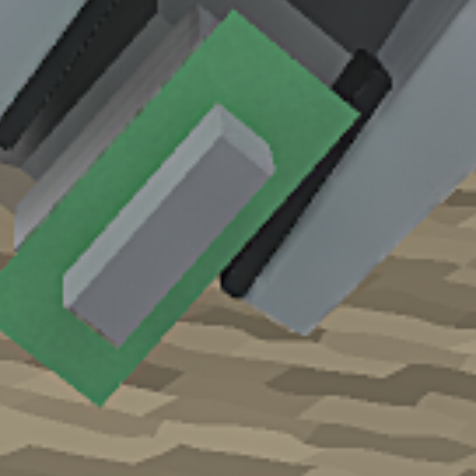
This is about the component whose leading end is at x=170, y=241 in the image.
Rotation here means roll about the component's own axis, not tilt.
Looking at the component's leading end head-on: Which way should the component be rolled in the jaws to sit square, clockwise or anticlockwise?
Anticlockwise
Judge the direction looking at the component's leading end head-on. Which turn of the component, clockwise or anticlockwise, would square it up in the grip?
Anticlockwise
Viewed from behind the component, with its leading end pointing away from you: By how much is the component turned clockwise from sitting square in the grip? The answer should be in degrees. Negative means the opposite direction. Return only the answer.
-6
